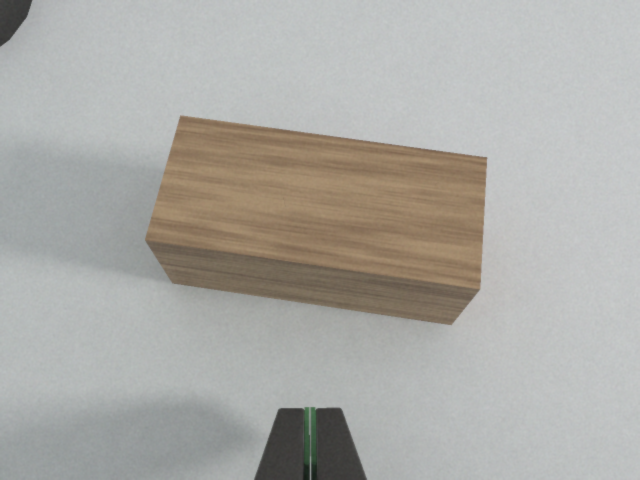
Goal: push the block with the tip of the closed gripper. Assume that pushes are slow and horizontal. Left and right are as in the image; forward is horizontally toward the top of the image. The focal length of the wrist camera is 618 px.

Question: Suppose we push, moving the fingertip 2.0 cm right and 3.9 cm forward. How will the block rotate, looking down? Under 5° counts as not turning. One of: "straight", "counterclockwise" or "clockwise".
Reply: counterclockwise

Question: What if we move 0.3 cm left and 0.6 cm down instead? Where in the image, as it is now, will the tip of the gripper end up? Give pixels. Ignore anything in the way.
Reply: [297, 429]
